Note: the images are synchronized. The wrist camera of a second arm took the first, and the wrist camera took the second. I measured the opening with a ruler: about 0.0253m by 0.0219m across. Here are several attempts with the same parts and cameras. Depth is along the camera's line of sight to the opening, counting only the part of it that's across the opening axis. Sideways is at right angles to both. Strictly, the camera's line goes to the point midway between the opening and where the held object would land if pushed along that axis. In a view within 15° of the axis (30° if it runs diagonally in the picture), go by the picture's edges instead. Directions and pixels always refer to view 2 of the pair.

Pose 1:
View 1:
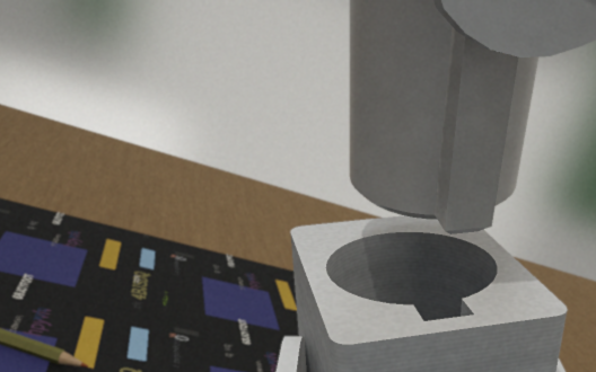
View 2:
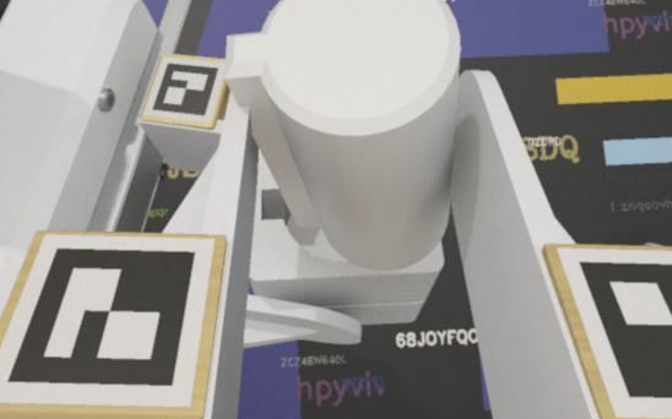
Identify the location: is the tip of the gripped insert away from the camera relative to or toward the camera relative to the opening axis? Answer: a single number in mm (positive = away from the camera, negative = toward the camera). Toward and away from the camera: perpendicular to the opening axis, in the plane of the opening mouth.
-3.2
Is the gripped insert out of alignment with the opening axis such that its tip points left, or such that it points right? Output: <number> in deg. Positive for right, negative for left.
7
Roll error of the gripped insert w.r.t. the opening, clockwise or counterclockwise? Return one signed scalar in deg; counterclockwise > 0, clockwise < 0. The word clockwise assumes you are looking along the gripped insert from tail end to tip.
-2
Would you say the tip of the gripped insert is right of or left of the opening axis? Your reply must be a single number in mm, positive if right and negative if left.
7.5
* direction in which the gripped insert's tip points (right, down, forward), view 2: [0.15, 0.53, 0.84]

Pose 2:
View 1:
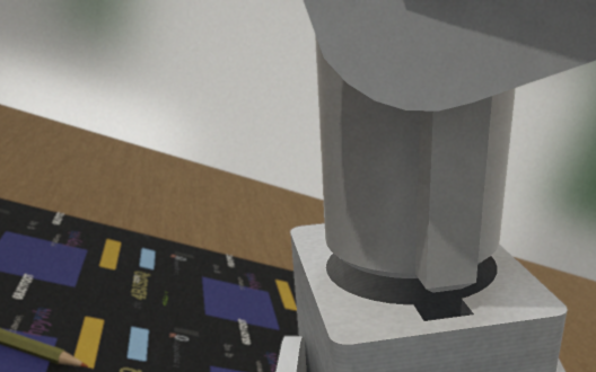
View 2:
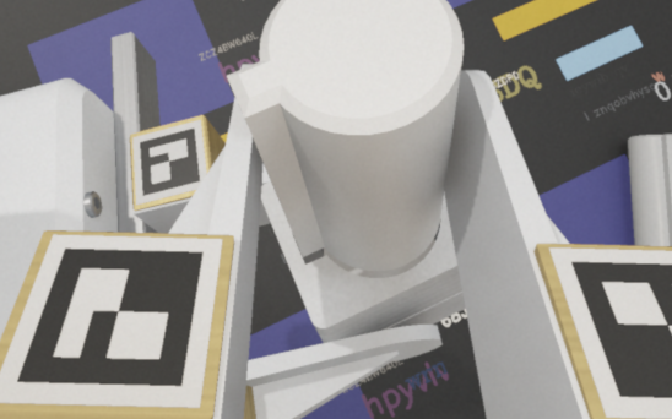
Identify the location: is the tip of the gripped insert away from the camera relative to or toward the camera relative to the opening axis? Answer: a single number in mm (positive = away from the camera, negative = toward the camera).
0.0
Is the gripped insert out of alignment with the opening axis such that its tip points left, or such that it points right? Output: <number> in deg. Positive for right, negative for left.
0
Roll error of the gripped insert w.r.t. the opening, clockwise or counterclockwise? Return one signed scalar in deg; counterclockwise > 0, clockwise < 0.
0
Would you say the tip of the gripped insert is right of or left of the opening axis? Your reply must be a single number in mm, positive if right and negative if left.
0.0
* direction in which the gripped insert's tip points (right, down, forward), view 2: [0.12, 0.53, 0.84]

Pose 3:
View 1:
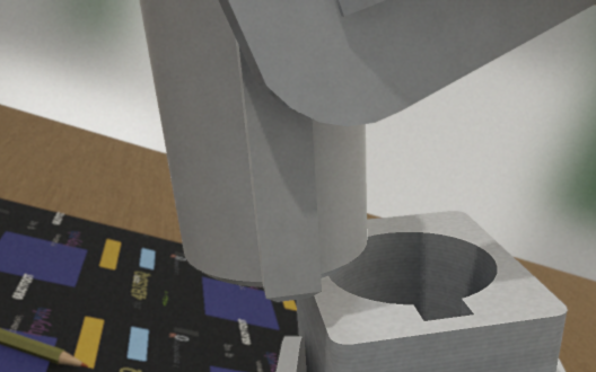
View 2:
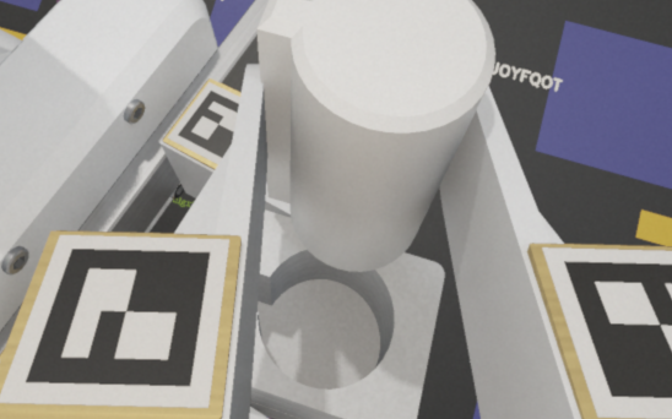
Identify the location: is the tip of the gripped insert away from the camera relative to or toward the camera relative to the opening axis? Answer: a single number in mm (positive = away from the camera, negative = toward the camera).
16.8
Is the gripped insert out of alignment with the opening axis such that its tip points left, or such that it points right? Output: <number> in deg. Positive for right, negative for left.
0
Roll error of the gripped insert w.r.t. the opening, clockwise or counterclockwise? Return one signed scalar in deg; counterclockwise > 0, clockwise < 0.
0
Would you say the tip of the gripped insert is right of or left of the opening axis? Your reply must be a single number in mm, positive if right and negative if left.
0.8
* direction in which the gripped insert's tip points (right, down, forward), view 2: [-0.02, 0.54, 0.84]

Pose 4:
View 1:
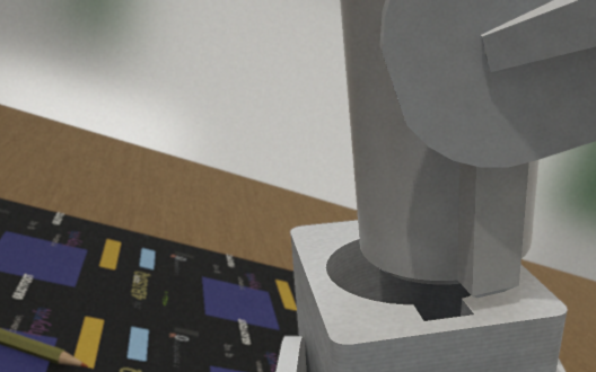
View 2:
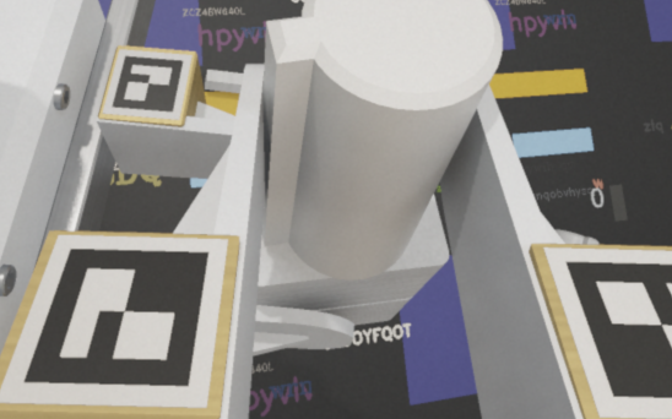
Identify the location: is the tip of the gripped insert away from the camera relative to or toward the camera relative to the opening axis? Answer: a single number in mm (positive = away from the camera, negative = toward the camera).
-3.6
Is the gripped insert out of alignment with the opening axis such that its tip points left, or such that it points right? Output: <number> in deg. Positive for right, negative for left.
4
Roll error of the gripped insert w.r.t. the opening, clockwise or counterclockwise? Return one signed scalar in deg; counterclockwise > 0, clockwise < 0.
4
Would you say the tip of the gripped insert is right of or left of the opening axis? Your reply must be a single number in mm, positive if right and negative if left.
2.7
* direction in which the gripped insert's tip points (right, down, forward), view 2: [-0.07, 0.60, 0.80]

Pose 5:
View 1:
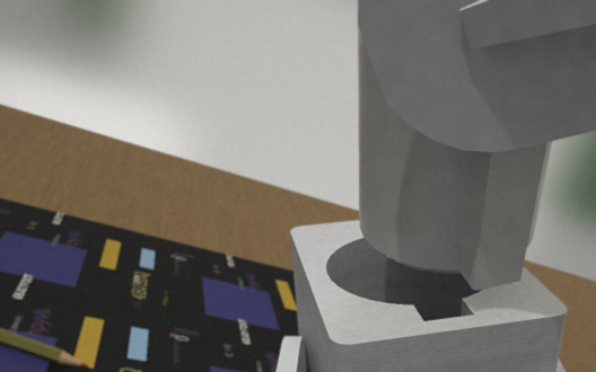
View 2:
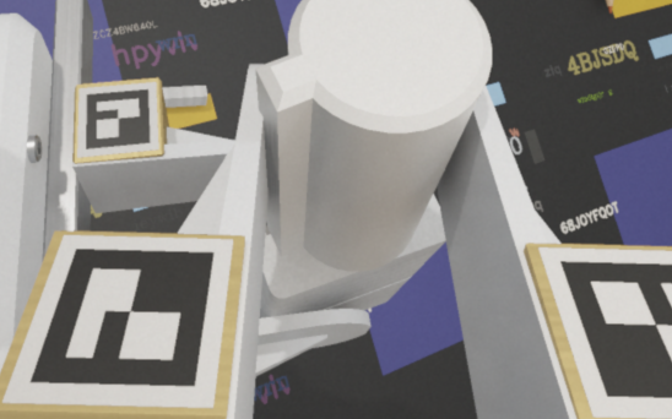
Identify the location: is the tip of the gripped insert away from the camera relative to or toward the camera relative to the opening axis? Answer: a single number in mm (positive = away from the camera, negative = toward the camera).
-2.9
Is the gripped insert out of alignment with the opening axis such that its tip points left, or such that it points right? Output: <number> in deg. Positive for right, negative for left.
7
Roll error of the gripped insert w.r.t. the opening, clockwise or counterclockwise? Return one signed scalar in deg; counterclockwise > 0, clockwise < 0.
4
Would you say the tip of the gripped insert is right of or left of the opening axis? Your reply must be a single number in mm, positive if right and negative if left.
3.3
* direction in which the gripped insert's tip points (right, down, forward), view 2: [-0.02, 0.54, 0.84]
